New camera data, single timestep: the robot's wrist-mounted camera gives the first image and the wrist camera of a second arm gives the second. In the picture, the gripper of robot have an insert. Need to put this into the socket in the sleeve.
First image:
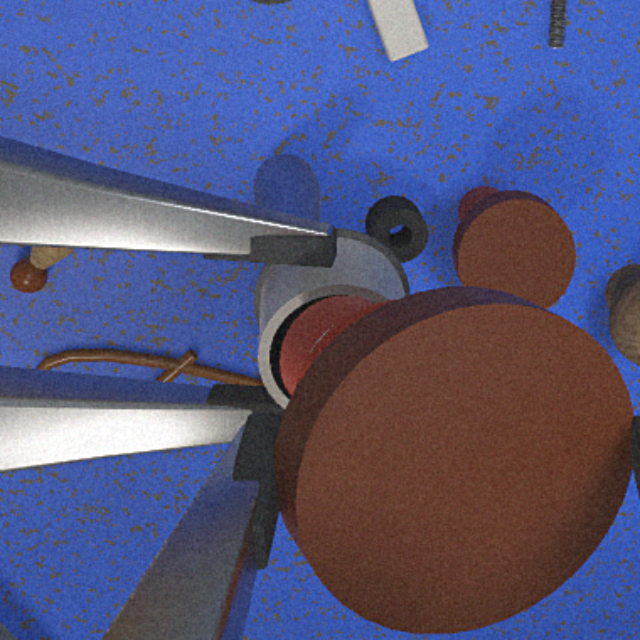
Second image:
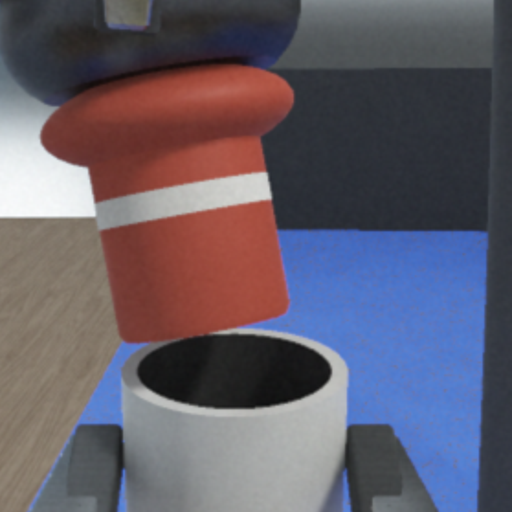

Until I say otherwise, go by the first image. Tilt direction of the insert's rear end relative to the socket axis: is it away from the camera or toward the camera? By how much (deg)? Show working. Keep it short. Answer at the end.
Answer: Tip at [338, 354]
50 mm back along its center line: [436, 436]
If it were straight, that would be at [352, 496]
The difference has a component of 39.3 px toward the camera
At about 5.2 px/mm, that's 39.3 / 5.2 = 7.6 mm
Its rear end leans asin(7.6 / 50) = 9° that way, so its tip points away from the camera
Answer: Toward, 9°

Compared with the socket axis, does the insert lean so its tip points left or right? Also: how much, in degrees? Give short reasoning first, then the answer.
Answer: Tip at [338, 354]
50 mm back along its center line: [436, 436]
If it were straight, that would be at [352, 496]
The difference has a component of 88.9 px right
At about 6.15 px/mm, that's 88.9 / 6.15 = 14.5 mm
Its rear end leans asin(14.5 / 50) = 17° that way, so its tip points left
Answer: Left, 17°

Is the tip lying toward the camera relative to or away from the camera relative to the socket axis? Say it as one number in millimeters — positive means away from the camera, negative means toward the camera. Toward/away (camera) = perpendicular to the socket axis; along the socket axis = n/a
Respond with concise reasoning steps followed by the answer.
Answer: The first image: tip at [338, 354], socket at [338, 356]
The second image: tip at [206, 327], socket at [234, 368]
Let g be the gap along the axis, d the offset away from the first image's camera, and s the offset to the right in the first image
s ≈ 0.0 mm
In the first image it looks -0.5 mm out along the axis: 0.46 g + 0.89 d = -0.5
In the second image it looks 6.0 mm out along the axis: 0.92 g + 0.04 d + 0.39 s = 6.0
Solving: g = 6.7 mm, d = -4.0 mm
Answer: -4.0
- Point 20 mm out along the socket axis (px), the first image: [343, 404]
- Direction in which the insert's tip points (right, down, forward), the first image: [-0.43, -0.18, 0.88]
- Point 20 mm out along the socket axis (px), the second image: [234, 238]
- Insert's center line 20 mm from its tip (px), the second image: [180, 191]
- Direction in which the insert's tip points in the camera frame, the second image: [0.18, 0.98, 0.05]
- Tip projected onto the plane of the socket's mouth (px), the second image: [206, 369]
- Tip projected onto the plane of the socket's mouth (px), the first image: [337, 339]
